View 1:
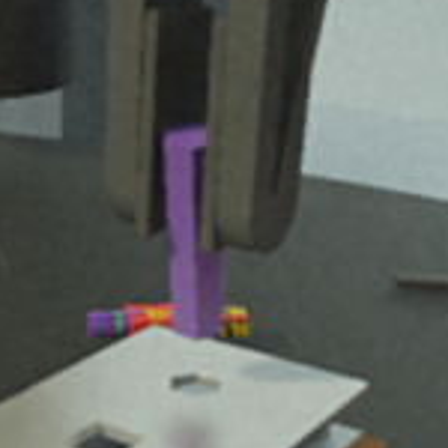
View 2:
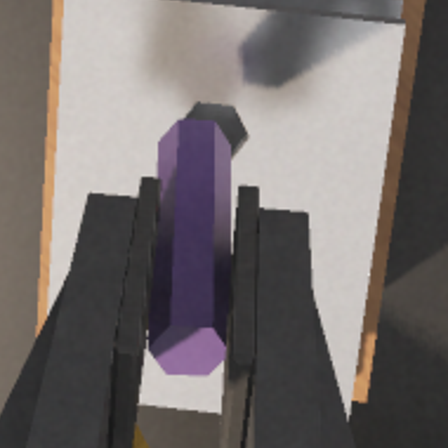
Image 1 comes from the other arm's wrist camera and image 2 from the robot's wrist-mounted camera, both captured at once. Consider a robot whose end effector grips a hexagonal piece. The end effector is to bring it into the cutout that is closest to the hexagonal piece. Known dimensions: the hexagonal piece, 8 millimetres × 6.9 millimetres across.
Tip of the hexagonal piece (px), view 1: [197, 324]
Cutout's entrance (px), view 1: [196, 383]
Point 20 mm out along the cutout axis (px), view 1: [202, 250]
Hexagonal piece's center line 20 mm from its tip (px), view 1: [194, 203]
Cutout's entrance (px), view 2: [212, 132]
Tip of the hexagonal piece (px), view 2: [194, 143]
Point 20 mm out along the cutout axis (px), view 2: [197, 216]
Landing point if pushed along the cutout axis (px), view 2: [200, 113]
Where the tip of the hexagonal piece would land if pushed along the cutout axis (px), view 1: [195, 375]
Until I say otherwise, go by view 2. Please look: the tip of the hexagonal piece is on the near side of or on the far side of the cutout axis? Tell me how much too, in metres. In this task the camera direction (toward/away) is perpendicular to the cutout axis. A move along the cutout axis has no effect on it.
0.0022 m to the near side
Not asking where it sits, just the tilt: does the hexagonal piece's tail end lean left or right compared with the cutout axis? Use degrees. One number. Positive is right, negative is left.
6.5
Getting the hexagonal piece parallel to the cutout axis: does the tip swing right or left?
Right
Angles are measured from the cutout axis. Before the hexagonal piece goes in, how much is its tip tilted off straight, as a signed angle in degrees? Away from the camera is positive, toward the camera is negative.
-14.4°
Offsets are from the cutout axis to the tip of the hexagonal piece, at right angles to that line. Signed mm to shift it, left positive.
-1.8 mm
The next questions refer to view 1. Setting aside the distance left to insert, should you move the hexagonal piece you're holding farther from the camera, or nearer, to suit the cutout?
Nearer
